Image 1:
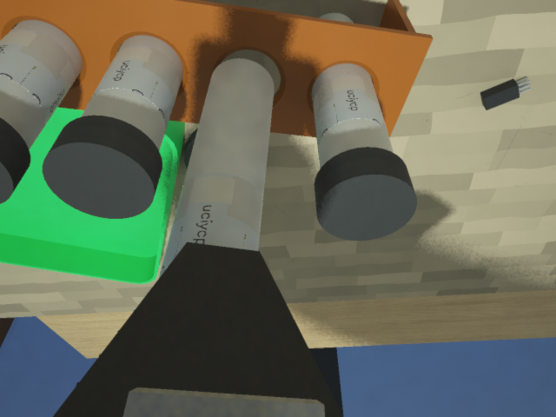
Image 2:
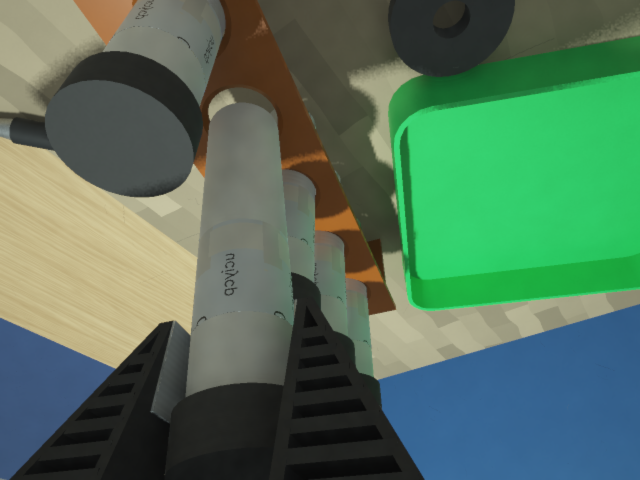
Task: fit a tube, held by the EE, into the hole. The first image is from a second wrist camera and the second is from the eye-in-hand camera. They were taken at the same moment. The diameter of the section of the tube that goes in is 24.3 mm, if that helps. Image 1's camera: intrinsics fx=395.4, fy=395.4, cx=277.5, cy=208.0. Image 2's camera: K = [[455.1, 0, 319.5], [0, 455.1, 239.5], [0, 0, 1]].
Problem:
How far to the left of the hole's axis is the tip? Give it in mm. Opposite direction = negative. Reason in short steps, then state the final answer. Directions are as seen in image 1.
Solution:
Tip at (242, 85), hole at (248, 82)
Gap along the axis ≈ 3.0 mm
Pushed straight in, it lands at (243, 81)
Its miss has a component of 5.6 px left
Scale that way ≈ 2.58 px/mm
Offset = 5.6 / 2.58 = 2.2 mm
=> 2.2
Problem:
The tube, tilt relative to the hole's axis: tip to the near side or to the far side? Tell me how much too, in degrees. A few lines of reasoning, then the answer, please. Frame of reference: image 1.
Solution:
If it were straight, the tube would be seen about 31° from end-on
It's seen about 37° from end-on
Its tail end leans 37 - 31 = 6° to the far side, so its tip points to the near side
=> 6° to the near side
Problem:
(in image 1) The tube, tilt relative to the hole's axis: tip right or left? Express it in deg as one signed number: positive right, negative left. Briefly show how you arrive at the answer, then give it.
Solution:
Tip at (242, 85)
50 mm back along its center line: (225, 184)
If it were straight, that would be at (232, 174)
The difference has a component of 6.9 px left
At about 3.31 px/mm, that's 6.9 / 3.31 = 2.1 mm
Its tail end leans asin(2.1 / 50) = 2° that way, so its tip points right
=> 2
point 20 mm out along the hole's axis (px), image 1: (245, 111)
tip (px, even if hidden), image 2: (244, 131)
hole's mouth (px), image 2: (242, 121)
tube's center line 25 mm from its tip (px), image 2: (244, 177)
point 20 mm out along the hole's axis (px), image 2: (235, 156)
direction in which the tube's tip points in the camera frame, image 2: [-0.11, -0.74, 0.66]
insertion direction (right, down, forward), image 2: [0.00, -0.74, 0.67]
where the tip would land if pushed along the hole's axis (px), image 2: (244, 126)
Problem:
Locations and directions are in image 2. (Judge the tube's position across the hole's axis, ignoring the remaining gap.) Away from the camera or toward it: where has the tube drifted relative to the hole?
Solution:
Away from it
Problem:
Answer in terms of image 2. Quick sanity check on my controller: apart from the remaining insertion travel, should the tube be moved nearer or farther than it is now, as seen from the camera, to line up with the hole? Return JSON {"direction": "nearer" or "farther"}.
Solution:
{"direction": "nearer"}
